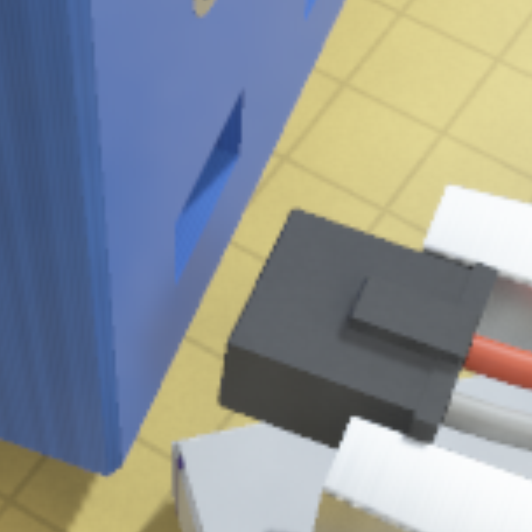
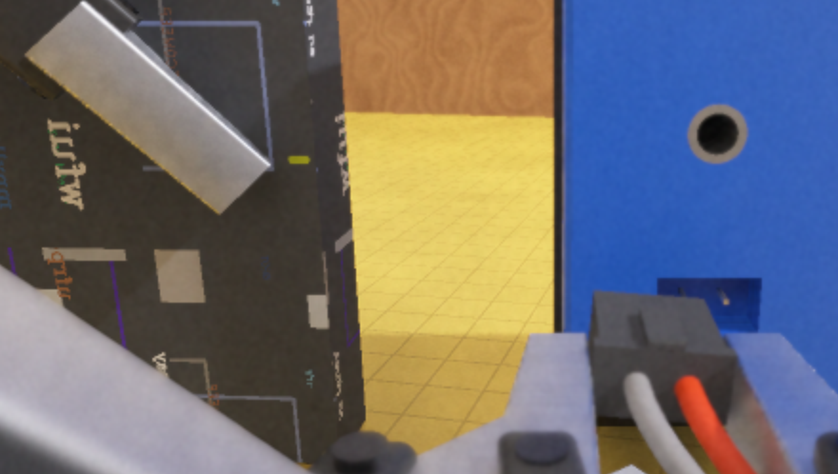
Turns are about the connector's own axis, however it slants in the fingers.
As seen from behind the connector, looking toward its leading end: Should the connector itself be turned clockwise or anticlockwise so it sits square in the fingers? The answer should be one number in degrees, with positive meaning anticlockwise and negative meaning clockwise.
+5
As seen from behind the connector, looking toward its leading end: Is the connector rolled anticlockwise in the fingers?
no
